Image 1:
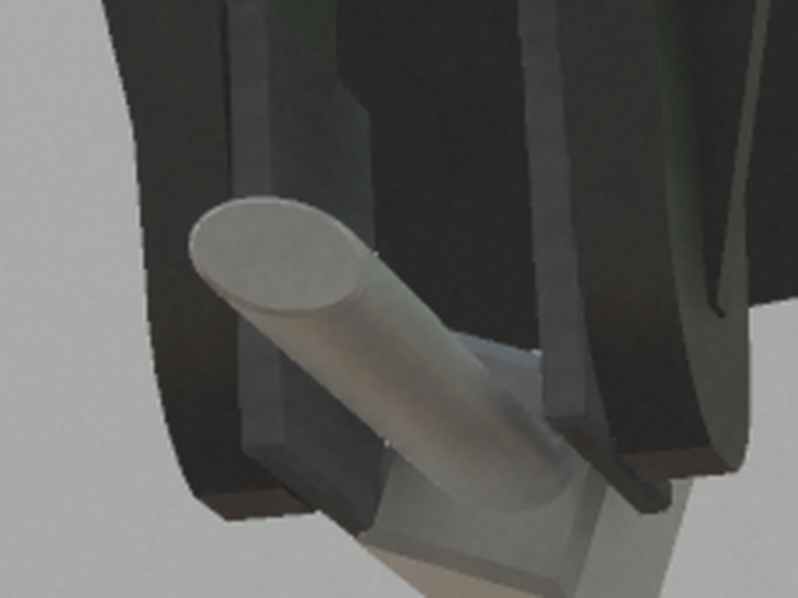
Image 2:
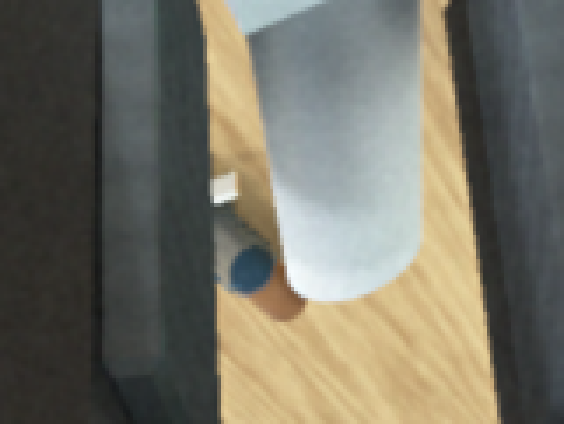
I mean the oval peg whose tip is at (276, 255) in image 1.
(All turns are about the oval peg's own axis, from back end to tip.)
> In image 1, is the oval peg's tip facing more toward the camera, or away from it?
toward
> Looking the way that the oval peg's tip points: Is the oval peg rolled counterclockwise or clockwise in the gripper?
counterclockwise
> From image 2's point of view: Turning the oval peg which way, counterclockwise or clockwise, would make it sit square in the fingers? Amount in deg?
clockwise, 21 degrees
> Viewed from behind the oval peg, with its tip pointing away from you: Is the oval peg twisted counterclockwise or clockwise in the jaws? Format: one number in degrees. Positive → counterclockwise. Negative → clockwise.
21
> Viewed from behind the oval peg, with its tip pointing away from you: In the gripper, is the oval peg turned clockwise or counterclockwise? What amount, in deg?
counterclockwise, 21 degrees
